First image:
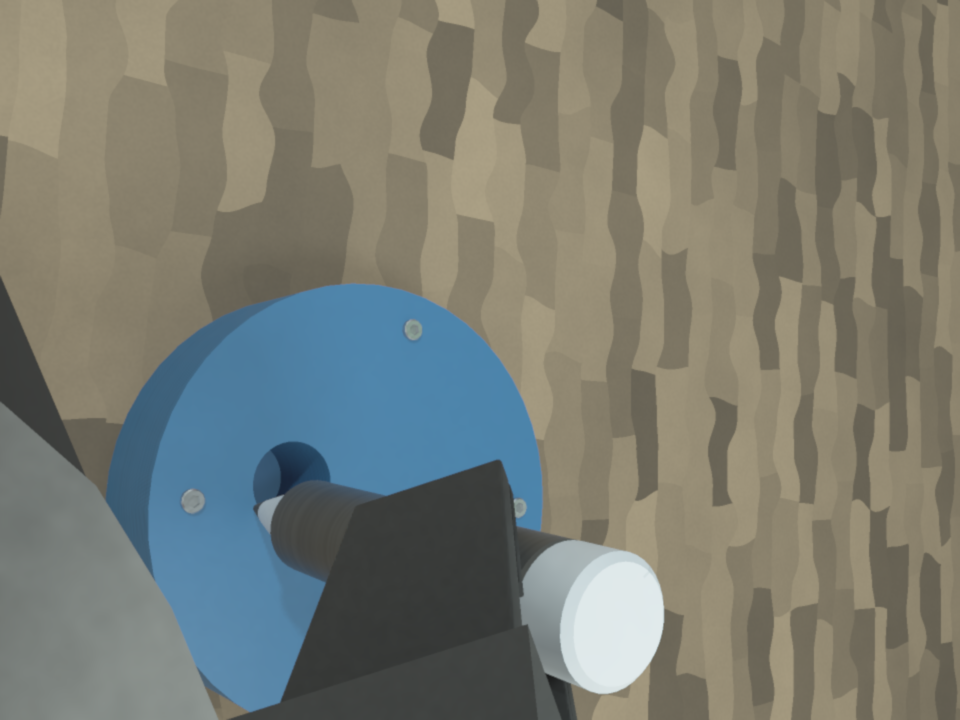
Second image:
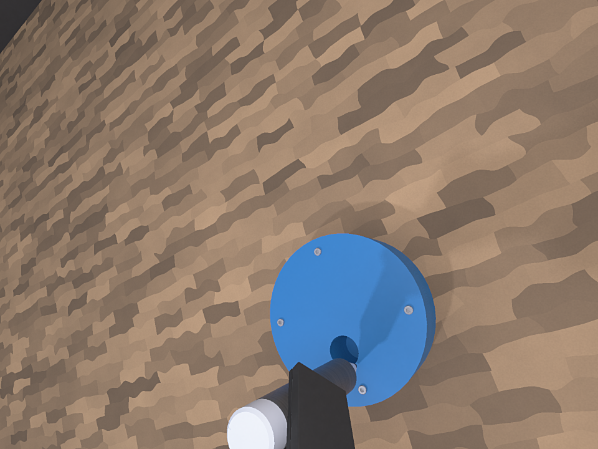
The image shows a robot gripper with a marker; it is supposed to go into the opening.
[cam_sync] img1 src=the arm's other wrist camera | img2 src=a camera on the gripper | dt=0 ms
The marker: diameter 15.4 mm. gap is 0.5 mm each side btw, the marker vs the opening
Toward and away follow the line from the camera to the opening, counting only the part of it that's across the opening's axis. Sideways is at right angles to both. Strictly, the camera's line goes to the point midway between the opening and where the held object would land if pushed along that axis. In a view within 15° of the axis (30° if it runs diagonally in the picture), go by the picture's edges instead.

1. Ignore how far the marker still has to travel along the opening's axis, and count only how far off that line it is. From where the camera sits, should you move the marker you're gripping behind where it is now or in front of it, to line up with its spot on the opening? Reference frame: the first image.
Behind
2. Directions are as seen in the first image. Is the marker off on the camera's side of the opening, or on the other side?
the camera's side
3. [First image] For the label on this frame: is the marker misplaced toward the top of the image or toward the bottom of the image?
Bottom
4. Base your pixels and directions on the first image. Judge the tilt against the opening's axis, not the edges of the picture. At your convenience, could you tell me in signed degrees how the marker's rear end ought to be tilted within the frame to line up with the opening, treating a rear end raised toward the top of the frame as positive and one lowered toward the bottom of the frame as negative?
+3.7°
